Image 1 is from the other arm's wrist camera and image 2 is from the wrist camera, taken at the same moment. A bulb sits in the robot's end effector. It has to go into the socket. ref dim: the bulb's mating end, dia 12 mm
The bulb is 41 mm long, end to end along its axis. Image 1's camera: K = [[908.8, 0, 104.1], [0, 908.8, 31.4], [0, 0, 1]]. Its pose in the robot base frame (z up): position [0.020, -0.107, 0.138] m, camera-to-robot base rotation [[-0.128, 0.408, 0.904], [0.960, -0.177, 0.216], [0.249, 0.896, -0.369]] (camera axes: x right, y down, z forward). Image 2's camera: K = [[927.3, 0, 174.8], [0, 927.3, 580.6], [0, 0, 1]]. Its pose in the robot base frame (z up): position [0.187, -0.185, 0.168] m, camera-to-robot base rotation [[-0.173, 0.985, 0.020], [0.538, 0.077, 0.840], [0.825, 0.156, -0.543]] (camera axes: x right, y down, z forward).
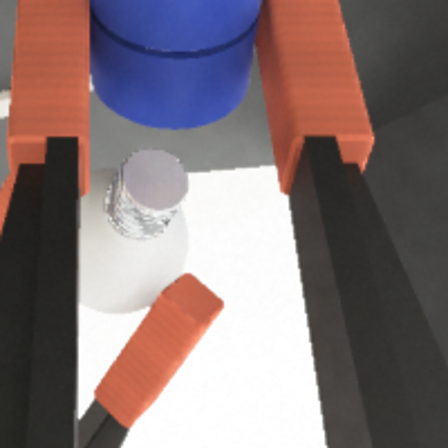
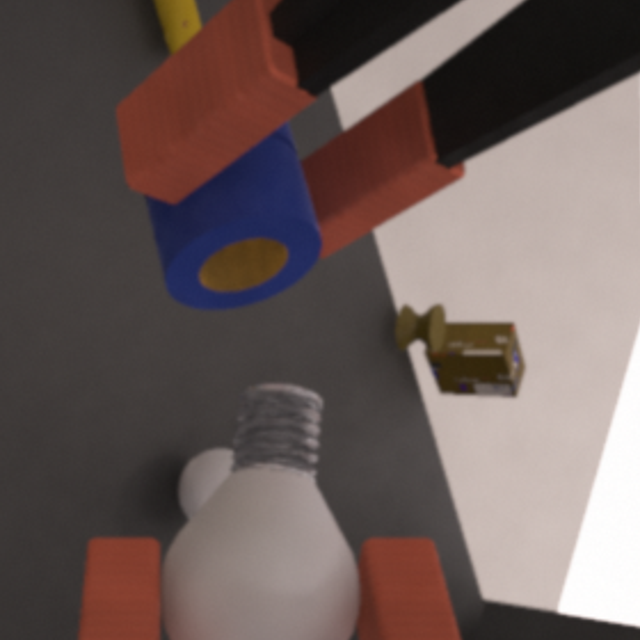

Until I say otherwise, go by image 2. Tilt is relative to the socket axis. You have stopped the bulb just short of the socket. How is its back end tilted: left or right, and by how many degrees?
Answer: Left, 20°
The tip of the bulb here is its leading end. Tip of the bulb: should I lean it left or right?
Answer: Left.
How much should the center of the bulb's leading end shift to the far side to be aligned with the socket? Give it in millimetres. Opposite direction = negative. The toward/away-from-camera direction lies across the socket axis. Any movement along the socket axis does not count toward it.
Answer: +2
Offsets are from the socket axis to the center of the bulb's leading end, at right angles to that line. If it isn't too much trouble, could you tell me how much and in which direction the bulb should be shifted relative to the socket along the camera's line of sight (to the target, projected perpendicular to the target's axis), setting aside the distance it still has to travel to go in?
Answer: 2 mm away from the camera
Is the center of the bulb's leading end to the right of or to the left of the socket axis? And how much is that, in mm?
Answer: 0 mm
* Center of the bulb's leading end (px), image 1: (155, 178)
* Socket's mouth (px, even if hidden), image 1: (169, 71)
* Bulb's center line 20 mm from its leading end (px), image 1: (126, 224)
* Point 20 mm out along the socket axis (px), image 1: (163, 162)
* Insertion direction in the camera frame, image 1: [0.00, -0.76, -0.64]
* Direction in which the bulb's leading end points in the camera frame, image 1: [0.22, -0.54, -0.81]
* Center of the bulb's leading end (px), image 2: (281, 399)
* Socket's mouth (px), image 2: (243, 266)
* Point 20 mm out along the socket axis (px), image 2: (276, 389)
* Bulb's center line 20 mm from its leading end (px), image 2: (264, 538)
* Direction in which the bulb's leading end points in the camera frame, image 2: [0.13, -0.98, 0.16]
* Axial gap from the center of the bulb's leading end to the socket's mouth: 22 mm
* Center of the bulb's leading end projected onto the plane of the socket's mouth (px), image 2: (244, 259)
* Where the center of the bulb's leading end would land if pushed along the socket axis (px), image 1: (161, 78)
